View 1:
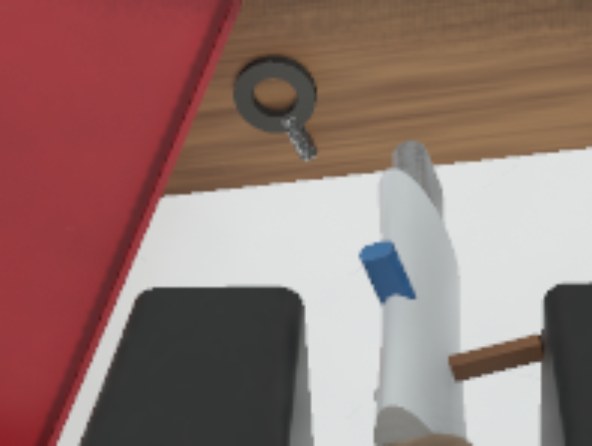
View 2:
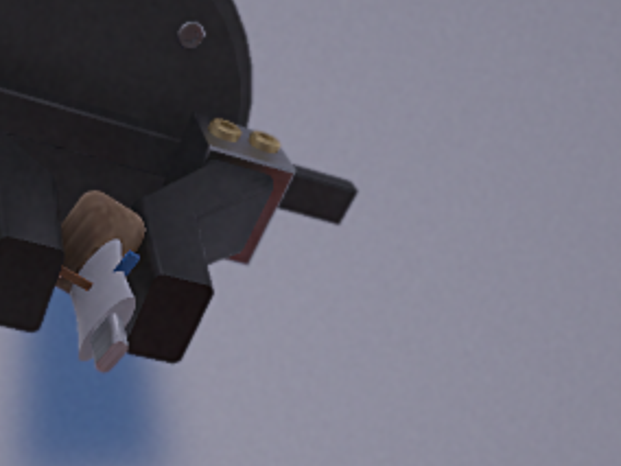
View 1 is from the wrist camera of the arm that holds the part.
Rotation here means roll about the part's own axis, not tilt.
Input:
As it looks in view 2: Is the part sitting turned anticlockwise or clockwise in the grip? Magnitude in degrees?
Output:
Clockwise, 18°
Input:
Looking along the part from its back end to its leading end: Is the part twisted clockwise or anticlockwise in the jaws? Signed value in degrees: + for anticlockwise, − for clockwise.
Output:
18
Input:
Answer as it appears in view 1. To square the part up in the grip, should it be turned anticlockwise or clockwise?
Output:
Clockwise
